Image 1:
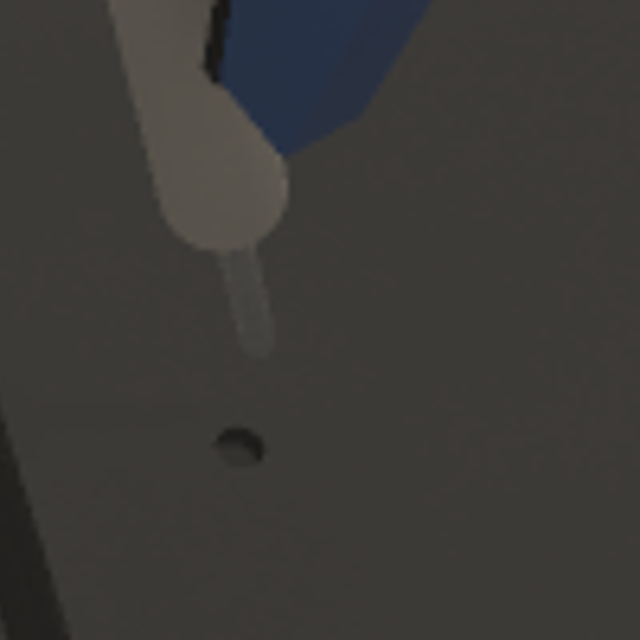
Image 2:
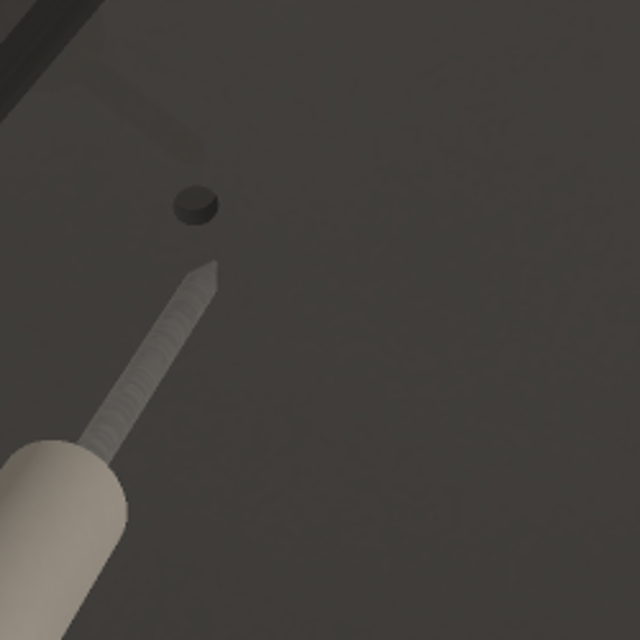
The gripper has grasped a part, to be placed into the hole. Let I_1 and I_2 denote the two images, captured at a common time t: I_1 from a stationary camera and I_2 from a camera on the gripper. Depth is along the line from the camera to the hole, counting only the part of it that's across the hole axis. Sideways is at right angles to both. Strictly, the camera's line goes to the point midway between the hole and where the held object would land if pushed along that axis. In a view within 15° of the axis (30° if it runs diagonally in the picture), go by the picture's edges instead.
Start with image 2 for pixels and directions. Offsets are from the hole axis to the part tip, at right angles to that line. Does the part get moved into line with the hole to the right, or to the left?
left
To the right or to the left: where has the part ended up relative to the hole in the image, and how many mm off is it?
To the right, 1 mm
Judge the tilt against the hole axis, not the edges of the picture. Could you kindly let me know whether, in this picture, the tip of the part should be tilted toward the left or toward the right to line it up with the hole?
The tip should be tilted toward the left.
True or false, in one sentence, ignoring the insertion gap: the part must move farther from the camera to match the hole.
True, it must move farther from the camera.
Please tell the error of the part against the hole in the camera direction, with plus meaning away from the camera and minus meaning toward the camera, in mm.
-1 mm
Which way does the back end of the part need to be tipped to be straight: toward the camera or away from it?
The back end needs to be tipped away from the camera.
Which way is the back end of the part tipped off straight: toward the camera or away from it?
The back end is tipped toward the camera.
